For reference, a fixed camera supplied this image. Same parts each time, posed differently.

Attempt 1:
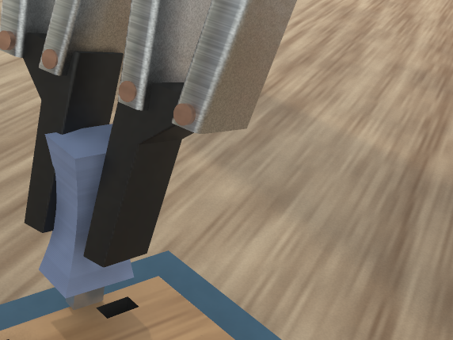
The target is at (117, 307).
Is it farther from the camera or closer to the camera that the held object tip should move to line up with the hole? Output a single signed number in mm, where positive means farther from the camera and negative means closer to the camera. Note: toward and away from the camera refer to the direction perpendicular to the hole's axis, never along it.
-1
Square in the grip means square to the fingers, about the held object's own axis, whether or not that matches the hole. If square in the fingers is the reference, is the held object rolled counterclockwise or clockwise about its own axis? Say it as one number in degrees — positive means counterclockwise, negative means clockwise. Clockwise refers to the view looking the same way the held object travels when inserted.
-16
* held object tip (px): (84, 301)
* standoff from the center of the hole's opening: 0 mm

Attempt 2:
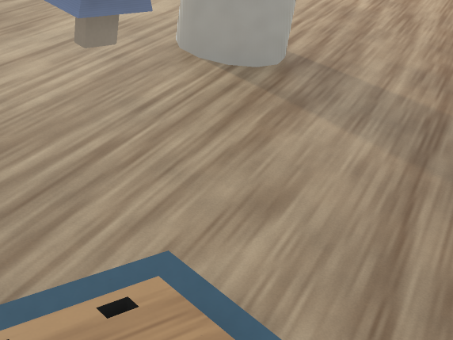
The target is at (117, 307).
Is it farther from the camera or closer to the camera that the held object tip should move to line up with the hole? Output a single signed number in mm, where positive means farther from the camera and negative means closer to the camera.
-6
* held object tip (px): (95, 43)
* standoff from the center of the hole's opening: 68 mm

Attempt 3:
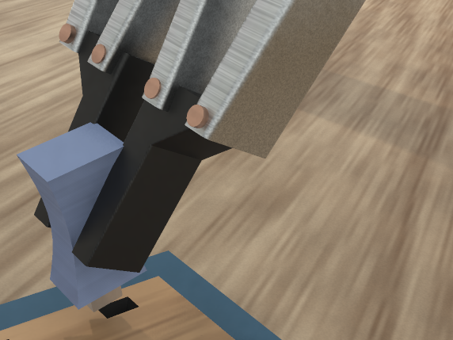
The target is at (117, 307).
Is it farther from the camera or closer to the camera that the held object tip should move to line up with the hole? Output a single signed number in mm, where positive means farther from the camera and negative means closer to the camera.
2
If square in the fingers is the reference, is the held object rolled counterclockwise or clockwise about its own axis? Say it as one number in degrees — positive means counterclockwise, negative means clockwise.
0
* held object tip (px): (104, 300)
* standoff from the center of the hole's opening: 4 mm

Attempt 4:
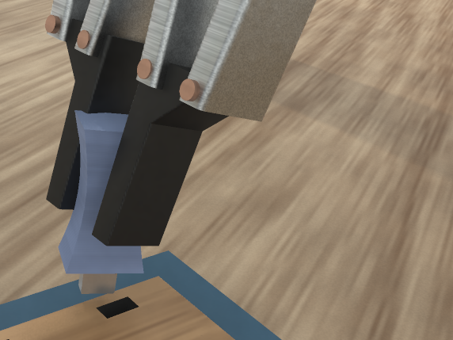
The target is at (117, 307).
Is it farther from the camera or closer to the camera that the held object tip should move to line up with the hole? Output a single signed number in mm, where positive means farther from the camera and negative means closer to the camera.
-3
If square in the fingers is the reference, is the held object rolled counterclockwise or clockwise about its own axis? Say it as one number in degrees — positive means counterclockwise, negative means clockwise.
-23
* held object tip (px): (96, 289)
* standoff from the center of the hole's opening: 3 mm

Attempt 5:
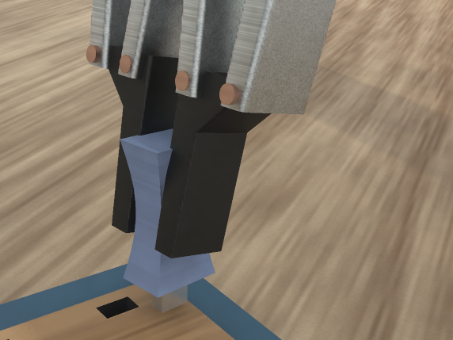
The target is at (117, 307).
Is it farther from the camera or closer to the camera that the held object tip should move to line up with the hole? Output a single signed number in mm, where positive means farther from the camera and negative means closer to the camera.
-3
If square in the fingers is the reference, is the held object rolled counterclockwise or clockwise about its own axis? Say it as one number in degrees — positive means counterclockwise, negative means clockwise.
3
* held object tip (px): (169, 305)
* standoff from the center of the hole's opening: 1 mm
